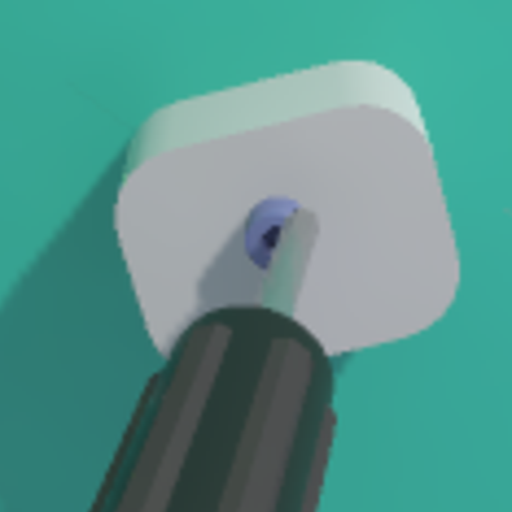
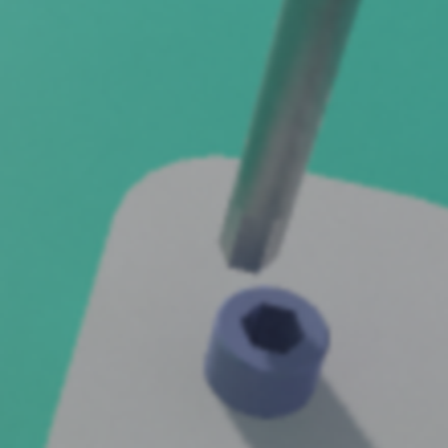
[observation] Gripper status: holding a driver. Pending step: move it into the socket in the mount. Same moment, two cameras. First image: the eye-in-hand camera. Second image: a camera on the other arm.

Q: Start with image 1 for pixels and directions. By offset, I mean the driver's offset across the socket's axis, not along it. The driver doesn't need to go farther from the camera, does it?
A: Yes, it does.

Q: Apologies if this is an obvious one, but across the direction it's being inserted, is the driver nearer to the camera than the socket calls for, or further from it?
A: nearer

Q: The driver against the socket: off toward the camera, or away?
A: toward the camera

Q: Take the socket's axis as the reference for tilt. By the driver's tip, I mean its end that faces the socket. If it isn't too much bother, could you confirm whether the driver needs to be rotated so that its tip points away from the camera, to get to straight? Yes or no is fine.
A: Yes

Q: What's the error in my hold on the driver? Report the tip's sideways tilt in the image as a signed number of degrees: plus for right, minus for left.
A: 9°

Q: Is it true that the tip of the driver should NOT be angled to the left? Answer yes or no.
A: no

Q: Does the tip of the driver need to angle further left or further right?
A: Further left

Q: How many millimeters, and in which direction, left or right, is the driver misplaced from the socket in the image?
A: 4 mm, right

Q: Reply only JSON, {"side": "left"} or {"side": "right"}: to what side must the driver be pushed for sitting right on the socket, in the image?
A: {"side": "left"}
